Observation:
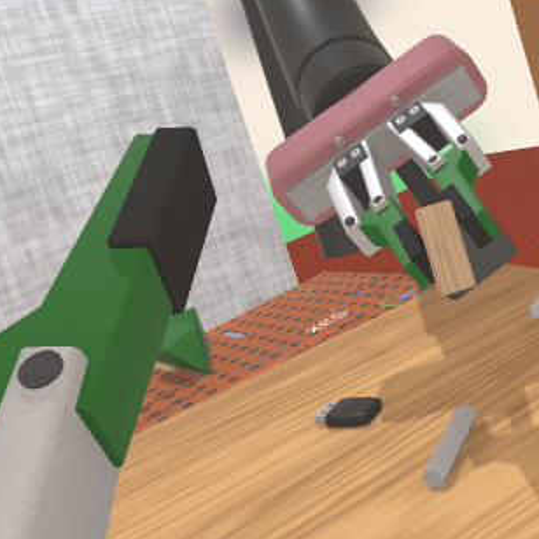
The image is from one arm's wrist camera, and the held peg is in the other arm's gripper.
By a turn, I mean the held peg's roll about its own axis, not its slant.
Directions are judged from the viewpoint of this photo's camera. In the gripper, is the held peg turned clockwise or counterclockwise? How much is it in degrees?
19° clockwise

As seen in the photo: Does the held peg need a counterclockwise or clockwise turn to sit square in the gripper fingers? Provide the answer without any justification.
counterclockwise

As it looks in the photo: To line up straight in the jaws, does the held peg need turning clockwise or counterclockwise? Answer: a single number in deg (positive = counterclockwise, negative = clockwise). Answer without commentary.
19
